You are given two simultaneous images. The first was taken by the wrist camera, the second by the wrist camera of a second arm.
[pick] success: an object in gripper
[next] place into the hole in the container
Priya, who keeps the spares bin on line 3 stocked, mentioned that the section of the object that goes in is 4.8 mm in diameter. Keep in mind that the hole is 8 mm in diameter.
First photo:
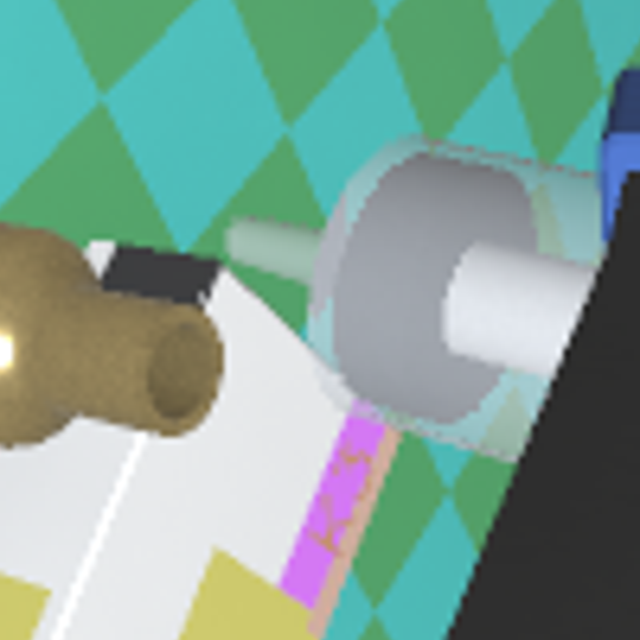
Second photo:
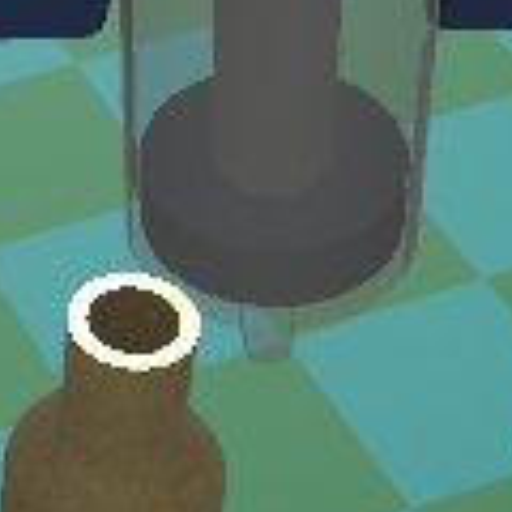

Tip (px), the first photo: [240, 238]
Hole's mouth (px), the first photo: [180, 372]
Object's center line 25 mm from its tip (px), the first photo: [512, 307]
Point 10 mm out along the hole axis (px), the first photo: [275, 391]
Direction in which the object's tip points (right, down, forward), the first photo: [-0.92, -0.24, 0.30]
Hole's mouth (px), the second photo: [133, 320]
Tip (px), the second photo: [266, 347]
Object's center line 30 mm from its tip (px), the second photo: [275, 73]
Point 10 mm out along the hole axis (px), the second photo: [144, 234]
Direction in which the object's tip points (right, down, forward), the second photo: [0.13, 0.71, 0.69]
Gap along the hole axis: 3 mm
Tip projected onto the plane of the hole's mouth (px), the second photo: [261, 373]
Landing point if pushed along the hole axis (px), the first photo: [210, 233]

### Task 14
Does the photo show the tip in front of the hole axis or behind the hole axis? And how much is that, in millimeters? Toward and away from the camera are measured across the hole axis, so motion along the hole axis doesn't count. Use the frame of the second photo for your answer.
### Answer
In front, 4 mm

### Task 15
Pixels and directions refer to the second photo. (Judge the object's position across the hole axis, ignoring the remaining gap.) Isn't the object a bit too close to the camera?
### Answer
Yes

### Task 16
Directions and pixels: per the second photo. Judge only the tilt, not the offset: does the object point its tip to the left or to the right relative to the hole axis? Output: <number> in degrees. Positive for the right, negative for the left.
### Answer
5.7

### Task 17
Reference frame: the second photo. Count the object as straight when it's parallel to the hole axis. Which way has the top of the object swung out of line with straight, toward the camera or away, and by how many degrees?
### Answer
Toward the camera, 3.0°

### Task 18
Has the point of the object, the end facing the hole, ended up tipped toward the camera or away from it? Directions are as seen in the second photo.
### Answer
Away from it

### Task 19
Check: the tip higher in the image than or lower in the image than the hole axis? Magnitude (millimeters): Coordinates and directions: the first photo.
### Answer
Higher, 12 mm

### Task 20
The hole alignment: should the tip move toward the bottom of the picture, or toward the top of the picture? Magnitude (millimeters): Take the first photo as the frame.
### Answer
Down, 12 mm
